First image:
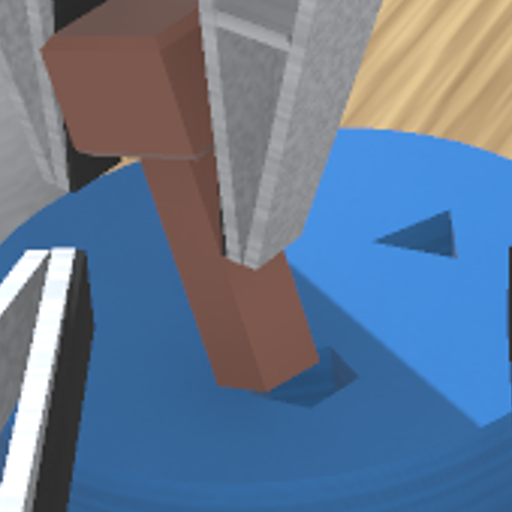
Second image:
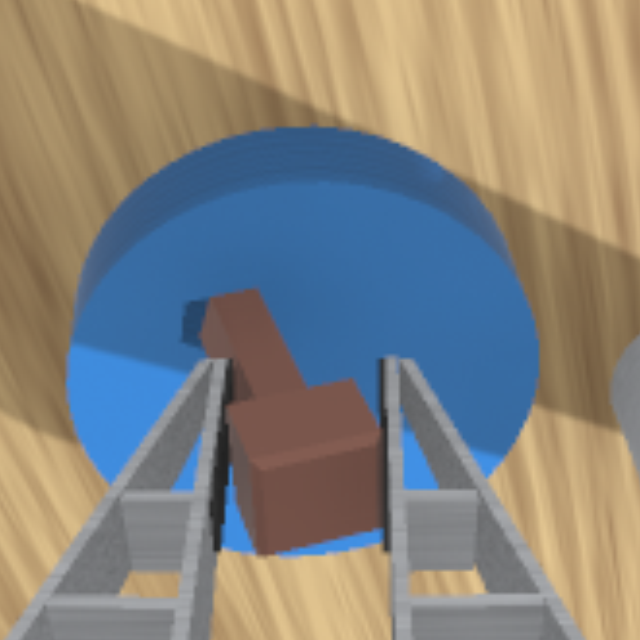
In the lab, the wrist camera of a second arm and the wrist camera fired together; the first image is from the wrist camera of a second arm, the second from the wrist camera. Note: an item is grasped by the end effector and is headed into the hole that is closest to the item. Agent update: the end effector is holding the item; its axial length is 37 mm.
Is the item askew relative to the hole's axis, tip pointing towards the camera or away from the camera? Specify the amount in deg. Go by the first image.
Towards, 8.1°
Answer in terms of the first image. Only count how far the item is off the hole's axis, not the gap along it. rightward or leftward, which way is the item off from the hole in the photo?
leftward
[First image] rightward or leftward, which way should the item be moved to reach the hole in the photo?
rightward
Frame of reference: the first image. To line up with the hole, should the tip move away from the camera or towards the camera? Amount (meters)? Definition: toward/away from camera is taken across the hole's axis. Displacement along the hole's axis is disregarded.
Towards, 0.0006 m
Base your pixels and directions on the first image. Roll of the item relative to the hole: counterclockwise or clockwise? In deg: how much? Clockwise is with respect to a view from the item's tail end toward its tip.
Clockwise, 8.6°
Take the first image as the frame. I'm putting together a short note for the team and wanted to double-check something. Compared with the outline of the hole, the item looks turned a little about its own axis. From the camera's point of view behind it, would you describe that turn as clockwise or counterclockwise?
Clockwise
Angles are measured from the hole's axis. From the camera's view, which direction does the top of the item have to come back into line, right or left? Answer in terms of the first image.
Right
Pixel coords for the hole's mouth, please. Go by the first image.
[303, 376]
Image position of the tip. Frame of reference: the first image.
[269, 365]
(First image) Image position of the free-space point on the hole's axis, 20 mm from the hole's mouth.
[281, 195]
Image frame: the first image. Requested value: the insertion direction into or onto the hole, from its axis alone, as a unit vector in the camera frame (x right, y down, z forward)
[0.06, 0.83, 0.55]
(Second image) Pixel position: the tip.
[235, 319]
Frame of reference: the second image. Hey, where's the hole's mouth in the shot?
[216, 324]
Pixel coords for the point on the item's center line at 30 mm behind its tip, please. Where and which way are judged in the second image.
[301, 460]
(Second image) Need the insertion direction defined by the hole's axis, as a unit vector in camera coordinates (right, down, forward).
[-0.12, -0.62, 0.77]
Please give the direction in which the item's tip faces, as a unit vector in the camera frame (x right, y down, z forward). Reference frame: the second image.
[-0.34, -0.58, 0.74]
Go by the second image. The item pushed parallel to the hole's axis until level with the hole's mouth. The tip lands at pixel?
[235, 313]
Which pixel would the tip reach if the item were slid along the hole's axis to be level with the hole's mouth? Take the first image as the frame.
[271, 376]
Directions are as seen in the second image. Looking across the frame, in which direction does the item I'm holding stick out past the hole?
To the right.
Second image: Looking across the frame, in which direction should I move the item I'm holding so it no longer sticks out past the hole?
To the left.
